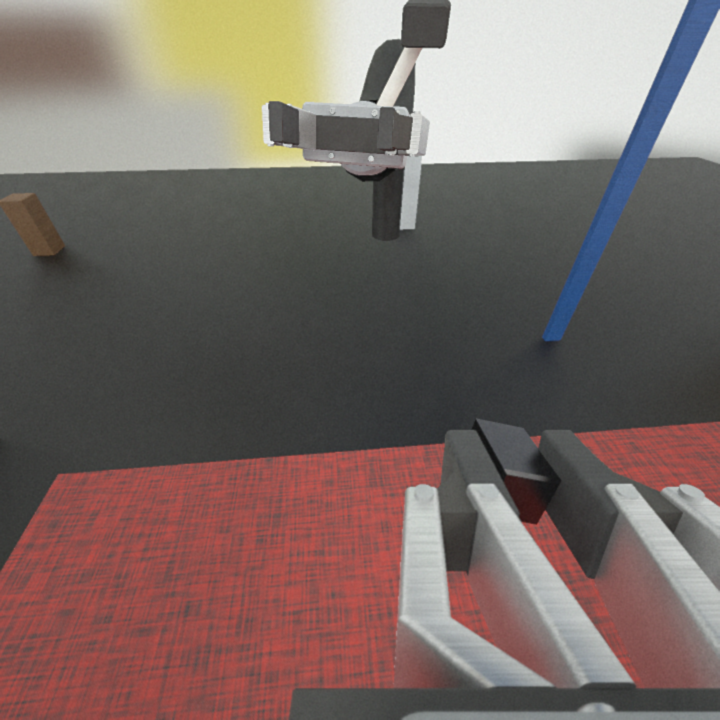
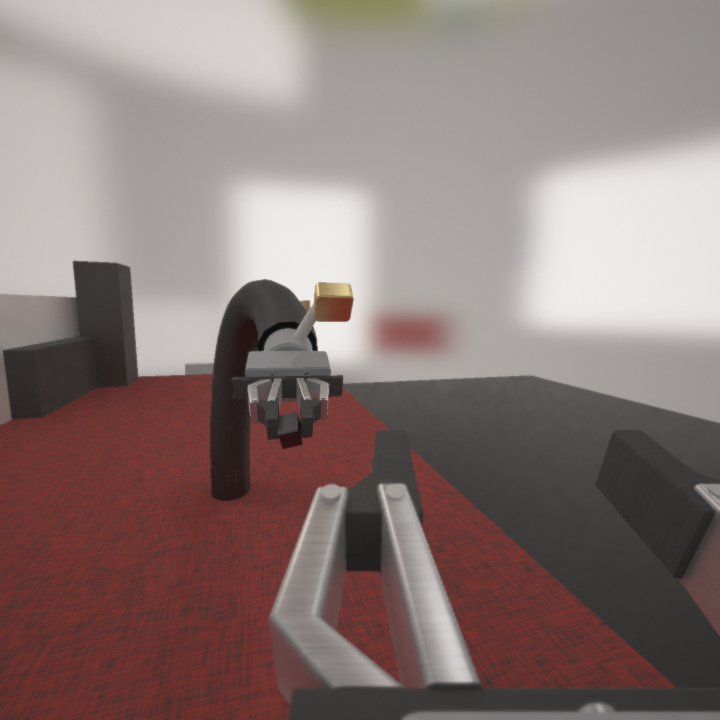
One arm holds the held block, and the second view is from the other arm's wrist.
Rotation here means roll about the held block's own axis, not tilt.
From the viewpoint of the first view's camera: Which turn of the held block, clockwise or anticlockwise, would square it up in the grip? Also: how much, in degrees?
Anticlockwise, 13°
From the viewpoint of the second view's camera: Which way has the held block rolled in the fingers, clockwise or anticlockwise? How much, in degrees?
Anticlockwise, 13°
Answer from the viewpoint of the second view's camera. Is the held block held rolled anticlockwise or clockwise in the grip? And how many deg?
Anticlockwise, 13°
